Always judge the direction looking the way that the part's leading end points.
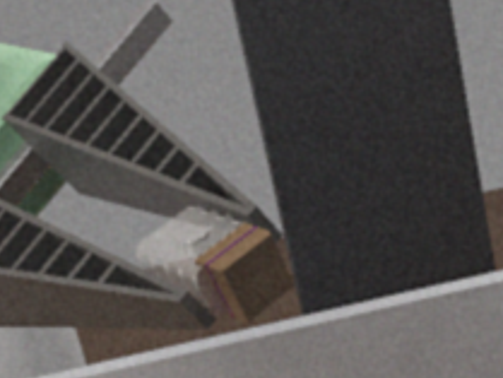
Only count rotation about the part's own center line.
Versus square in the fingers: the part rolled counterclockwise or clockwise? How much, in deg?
Counterclockwise, 16°
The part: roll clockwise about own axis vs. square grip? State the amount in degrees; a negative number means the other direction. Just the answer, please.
-16
